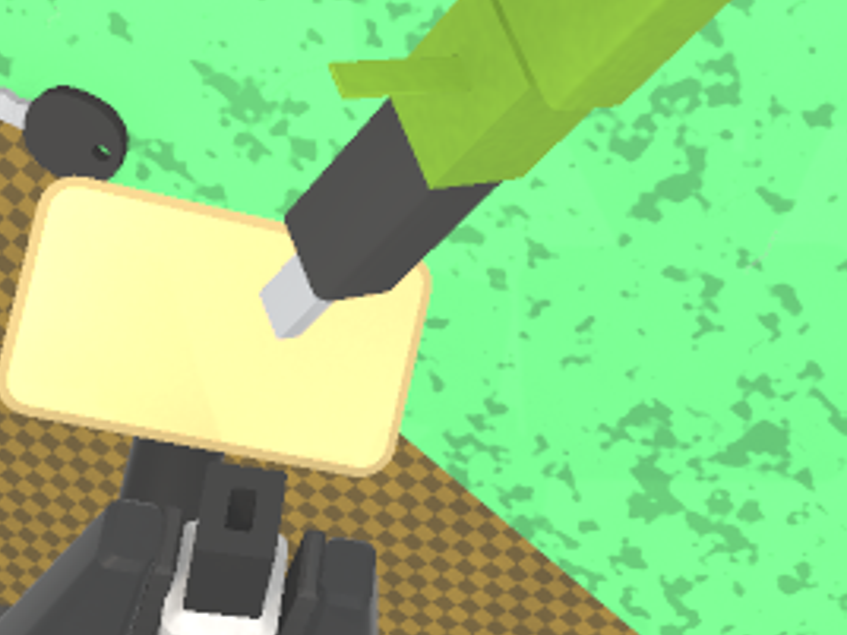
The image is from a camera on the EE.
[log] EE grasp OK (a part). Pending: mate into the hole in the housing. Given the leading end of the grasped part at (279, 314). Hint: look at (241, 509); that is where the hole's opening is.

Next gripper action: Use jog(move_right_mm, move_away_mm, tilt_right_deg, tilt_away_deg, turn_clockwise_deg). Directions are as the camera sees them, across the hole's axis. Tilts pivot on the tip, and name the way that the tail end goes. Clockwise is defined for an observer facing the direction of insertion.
jog(0.1, 2.8, -19, 5, 31)
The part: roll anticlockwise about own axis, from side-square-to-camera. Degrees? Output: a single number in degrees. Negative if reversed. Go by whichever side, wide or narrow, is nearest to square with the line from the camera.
-32
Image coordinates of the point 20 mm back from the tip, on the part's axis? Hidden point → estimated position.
(423, 163)
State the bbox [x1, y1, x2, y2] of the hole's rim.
[224, 486, 257, 532]
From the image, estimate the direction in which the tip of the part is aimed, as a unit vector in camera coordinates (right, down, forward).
[-0.59, 0.47, 0.66]
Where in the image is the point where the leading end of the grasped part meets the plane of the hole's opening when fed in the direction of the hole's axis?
(234, 539)
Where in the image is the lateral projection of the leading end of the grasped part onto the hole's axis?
(287, 282)
